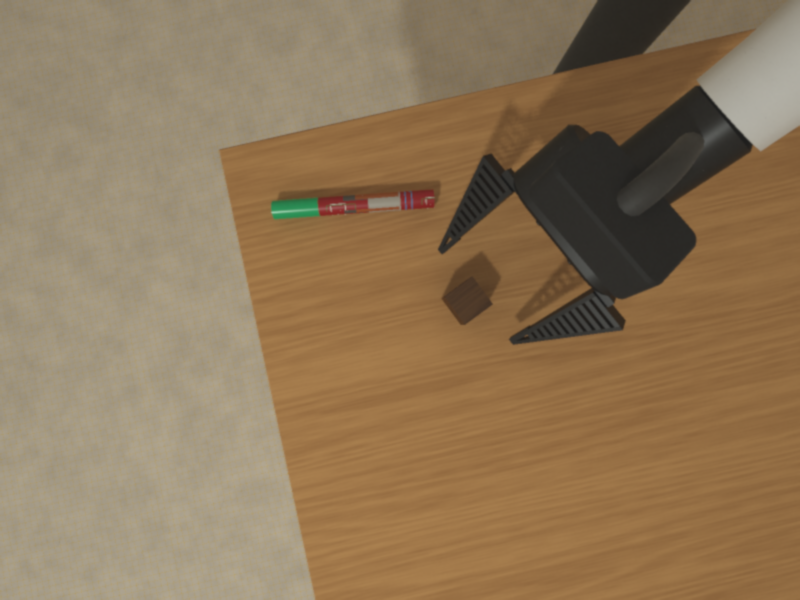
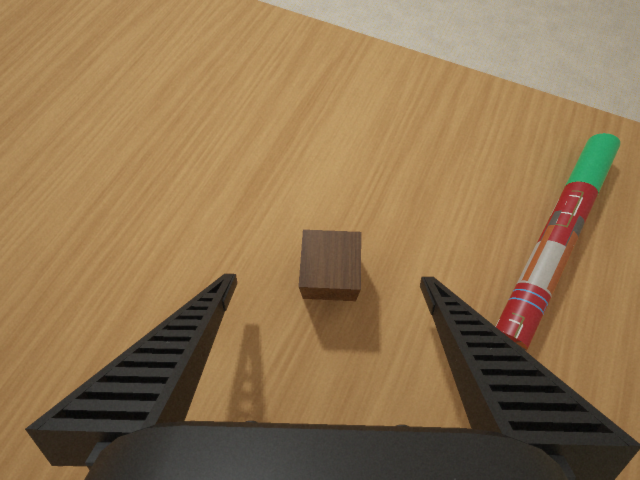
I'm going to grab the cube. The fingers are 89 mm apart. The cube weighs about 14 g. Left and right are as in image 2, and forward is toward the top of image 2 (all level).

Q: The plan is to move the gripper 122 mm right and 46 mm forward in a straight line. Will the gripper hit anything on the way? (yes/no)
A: yes
